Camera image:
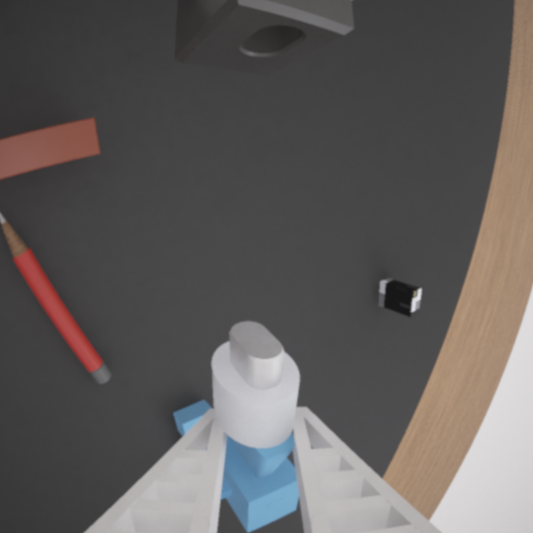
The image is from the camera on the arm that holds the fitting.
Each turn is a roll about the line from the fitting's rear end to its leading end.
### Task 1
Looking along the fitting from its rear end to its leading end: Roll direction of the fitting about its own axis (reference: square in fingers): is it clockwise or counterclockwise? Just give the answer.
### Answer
clockwise
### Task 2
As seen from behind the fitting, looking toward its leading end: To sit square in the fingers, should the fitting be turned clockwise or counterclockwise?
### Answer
counterclockwise
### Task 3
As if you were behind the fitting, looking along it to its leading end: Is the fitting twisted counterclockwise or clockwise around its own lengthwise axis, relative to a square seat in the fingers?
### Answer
clockwise
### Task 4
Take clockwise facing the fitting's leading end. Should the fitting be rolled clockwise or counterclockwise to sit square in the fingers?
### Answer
clockwise
